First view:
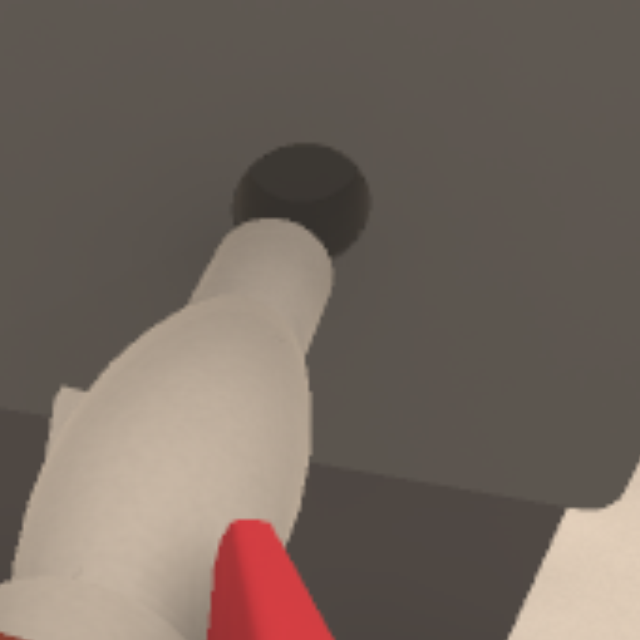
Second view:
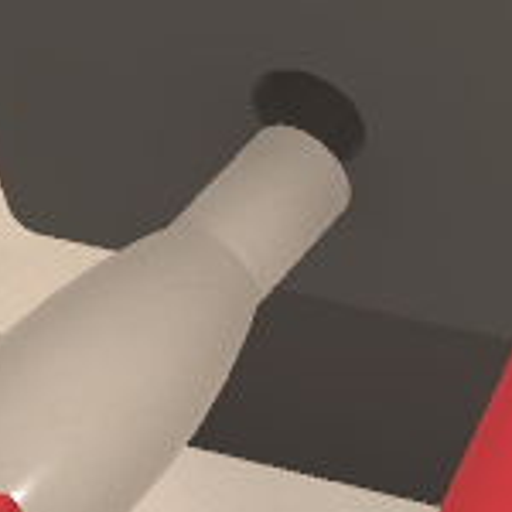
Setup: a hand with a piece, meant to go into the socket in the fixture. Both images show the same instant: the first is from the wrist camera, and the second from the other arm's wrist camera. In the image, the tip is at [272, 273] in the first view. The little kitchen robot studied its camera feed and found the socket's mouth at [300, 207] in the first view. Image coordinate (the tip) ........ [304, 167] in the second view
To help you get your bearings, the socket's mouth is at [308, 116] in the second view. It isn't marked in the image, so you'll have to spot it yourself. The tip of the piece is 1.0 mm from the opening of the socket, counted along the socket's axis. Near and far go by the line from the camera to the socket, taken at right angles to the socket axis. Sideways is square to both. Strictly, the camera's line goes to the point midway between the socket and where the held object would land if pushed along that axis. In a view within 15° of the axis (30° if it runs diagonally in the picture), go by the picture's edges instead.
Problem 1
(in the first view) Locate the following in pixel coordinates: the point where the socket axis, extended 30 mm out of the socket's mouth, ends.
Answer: [286, 399]
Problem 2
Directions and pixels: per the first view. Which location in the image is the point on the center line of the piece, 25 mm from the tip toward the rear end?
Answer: [204, 418]
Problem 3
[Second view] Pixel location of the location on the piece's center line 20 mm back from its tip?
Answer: [175, 306]
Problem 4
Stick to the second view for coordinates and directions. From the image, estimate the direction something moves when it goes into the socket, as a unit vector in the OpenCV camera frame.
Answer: [0.32, -0.69, 0.65]
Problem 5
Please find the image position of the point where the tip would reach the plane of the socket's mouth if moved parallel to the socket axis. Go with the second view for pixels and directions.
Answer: [309, 160]
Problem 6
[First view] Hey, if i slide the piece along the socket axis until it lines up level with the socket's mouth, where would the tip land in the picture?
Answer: [273, 267]
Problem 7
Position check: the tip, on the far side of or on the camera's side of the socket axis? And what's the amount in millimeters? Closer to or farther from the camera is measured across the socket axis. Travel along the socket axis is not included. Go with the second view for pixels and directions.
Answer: 5.6 mm to the far side
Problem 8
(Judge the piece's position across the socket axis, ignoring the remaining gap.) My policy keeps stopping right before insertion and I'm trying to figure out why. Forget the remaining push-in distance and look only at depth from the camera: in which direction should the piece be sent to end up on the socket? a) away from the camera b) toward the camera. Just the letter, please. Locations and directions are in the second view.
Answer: b
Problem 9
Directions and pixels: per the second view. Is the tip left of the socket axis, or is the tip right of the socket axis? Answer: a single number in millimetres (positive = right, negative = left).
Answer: 2.3
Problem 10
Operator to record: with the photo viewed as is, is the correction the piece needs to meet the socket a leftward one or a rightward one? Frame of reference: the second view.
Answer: Leftward
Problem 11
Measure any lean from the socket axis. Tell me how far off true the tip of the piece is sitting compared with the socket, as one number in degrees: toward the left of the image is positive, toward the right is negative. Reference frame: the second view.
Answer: -8°
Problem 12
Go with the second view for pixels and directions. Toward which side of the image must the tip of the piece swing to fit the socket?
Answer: Left
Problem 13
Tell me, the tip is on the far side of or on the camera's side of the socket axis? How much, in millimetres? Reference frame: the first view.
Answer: 5.7 mm to the far side
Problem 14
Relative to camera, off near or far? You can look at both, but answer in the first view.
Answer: Far
